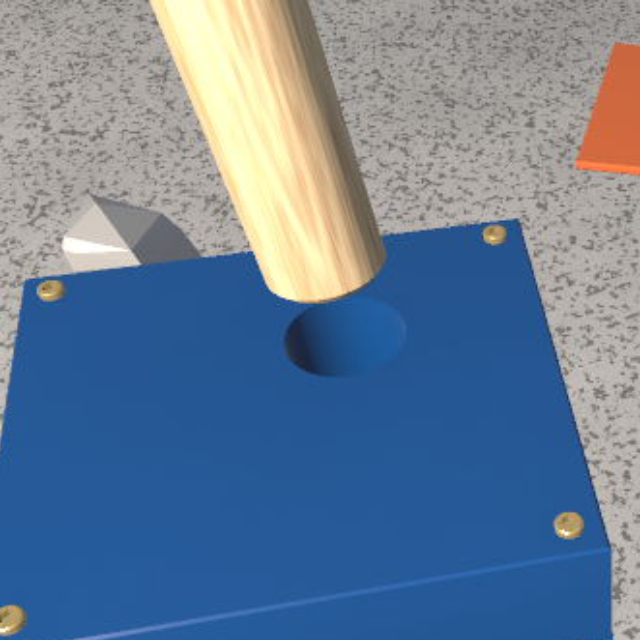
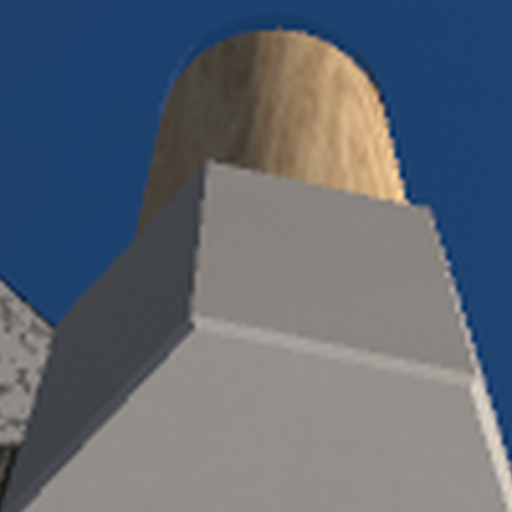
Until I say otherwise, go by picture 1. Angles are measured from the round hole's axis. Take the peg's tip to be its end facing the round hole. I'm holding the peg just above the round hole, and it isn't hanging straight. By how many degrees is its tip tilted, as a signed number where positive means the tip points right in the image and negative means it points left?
5°

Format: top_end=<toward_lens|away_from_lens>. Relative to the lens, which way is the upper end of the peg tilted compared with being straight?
top_end=away_from_lens

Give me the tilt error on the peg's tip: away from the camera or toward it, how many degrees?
Toward the camera, 6°
